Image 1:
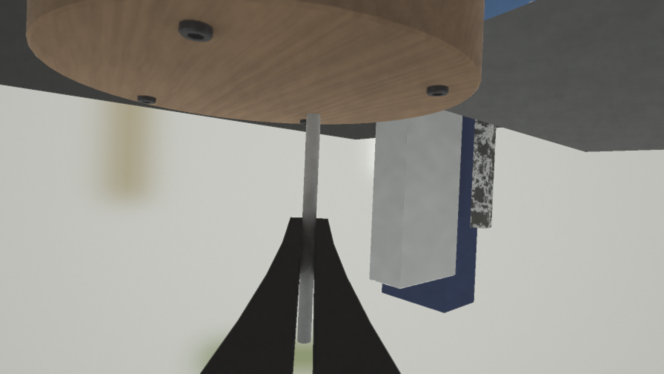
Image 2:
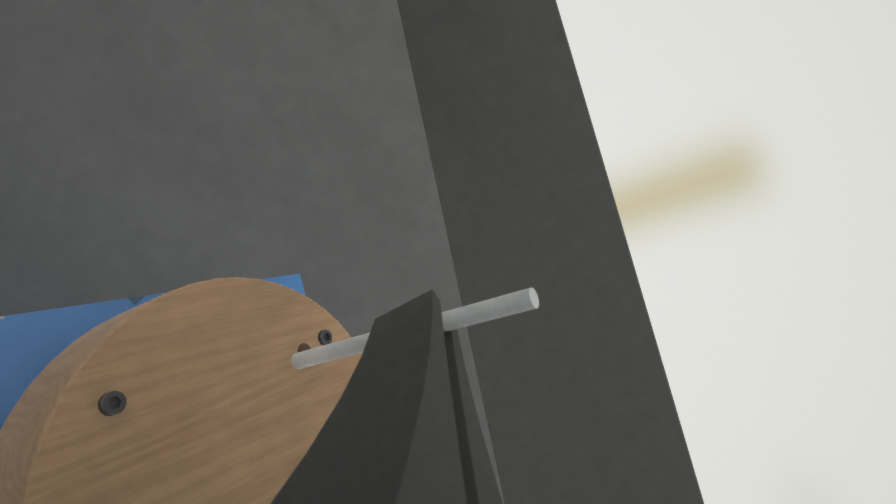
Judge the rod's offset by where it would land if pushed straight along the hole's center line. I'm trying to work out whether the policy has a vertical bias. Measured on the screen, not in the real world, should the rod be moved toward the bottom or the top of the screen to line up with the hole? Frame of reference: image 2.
Top
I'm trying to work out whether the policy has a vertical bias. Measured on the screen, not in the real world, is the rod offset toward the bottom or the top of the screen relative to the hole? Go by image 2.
Bottom
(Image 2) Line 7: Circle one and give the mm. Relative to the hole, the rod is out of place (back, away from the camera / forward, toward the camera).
Forward, toward the camera, 3.0 mm
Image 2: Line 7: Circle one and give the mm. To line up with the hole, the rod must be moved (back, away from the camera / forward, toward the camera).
Back, away from the camera, 3.0 mm
